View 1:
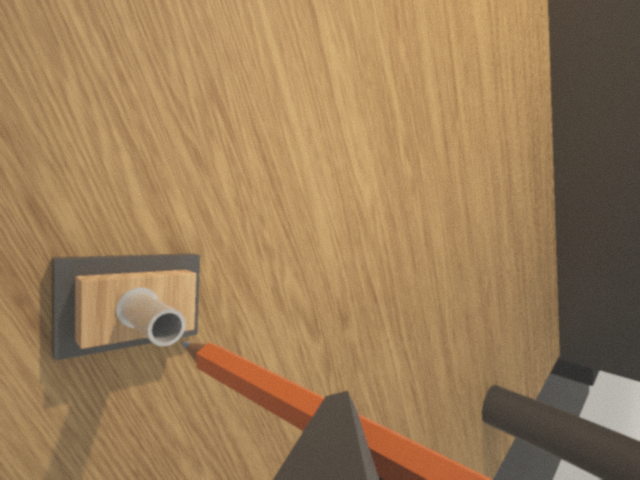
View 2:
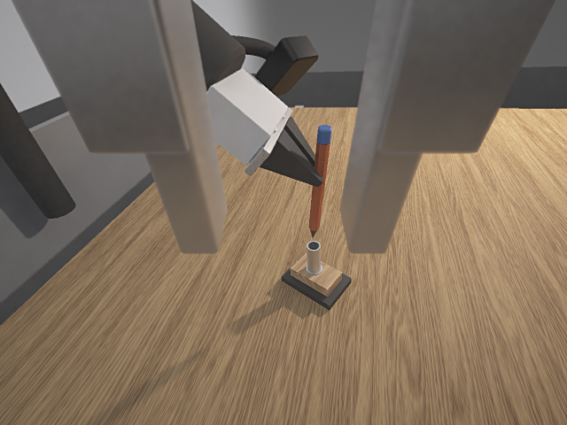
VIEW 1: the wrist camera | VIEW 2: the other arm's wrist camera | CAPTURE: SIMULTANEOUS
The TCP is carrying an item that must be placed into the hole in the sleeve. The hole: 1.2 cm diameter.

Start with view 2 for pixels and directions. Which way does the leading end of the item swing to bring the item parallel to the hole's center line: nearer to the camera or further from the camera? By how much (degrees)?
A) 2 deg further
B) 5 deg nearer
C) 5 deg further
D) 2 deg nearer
B

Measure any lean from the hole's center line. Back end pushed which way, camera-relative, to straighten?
Away from the camera.

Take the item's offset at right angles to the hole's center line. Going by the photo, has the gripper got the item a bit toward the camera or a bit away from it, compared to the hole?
A bit toward the camera, 2.8 mm.

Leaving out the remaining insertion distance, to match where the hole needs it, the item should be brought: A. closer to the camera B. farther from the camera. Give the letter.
B

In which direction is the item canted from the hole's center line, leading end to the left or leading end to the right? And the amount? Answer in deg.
5 deg left
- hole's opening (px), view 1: (167, 327)
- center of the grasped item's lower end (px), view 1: (184, 343)
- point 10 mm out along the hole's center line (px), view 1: (177, 334)
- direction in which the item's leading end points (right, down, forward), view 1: [-0.76, -0.12, 0.64]
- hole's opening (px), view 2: (313, 245)
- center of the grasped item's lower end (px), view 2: (312, 237)
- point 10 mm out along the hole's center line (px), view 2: (313, 238)
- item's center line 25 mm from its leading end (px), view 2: (314, 220)
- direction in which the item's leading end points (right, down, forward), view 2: [-0.01, 0.73, 0.69]
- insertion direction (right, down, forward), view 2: [0.08, 0.78, 0.62]
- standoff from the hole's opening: 14.0 mm
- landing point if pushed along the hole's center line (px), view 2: (313, 247)
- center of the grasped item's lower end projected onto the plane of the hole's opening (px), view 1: (169, 333)

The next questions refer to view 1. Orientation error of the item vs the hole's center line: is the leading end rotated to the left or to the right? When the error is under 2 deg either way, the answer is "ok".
left

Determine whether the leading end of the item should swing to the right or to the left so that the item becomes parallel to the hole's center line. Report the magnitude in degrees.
7 deg right
